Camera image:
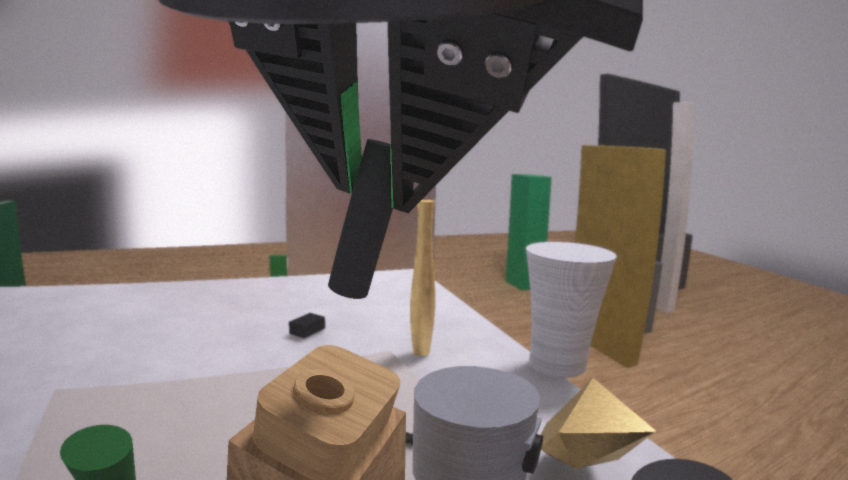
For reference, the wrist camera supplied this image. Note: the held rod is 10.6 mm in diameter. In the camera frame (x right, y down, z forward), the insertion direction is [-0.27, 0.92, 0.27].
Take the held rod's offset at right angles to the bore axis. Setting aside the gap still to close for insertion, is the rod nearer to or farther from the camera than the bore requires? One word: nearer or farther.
farther

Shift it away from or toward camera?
Toward

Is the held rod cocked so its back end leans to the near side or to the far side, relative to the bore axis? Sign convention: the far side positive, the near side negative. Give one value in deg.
0

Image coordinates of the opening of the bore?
(325, 386)

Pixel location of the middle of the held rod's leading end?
(347, 289)

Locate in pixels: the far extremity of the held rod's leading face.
(349, 281)

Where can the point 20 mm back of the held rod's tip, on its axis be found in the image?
(368, 215)

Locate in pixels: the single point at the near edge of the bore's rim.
(322, 398)

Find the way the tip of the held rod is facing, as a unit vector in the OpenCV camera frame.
[-0.29, 0.92, 0.26]

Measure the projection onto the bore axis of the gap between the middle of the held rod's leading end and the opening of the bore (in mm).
28

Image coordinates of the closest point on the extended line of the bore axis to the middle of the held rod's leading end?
(346, 296)

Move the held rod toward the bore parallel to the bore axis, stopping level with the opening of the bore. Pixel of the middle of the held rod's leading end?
(327, 376)

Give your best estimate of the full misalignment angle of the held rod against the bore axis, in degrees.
1
